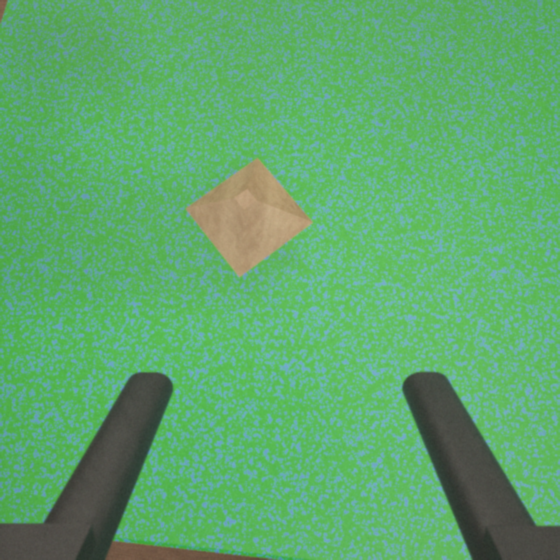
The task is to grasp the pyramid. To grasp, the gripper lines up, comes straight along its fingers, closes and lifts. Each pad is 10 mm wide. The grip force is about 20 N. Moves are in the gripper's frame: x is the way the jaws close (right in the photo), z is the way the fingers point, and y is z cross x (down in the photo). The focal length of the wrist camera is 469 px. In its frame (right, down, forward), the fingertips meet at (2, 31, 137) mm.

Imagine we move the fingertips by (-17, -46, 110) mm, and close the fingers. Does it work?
No

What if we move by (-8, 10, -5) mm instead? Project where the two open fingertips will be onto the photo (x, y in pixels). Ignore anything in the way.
(145, 424) and (373, 424)

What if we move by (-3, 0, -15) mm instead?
(149, 415) and (401, 416)

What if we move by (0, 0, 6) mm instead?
(178, 374) and (396, 374)

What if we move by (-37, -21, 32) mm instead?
(83, 281) and (276, 280)
